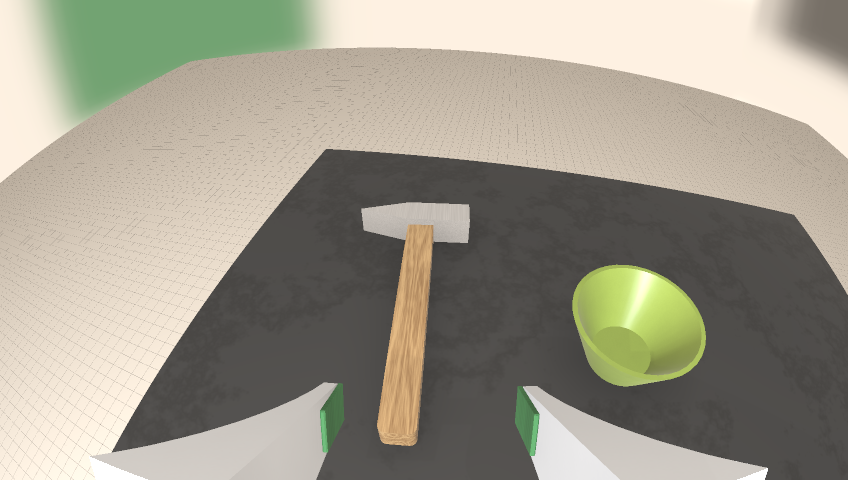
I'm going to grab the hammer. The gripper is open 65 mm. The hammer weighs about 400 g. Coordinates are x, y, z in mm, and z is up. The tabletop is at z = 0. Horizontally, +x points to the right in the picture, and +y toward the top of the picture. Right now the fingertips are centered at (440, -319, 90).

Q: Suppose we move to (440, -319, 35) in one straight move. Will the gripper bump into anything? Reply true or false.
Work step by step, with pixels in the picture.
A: Path of the gripper's tip: (429, 405) to (428, 453)
Height above the table: 90 mm to 35 mm
Nothing is in the way.
Answer: false

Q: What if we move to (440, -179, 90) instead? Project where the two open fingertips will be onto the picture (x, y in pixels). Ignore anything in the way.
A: (375, 195) and (479, 197)

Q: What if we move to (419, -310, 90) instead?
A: (295, 379) and (459, 387)

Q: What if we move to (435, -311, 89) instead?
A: (334, 386) and (501, 390)

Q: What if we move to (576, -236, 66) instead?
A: (602, 284) and (688, 281)
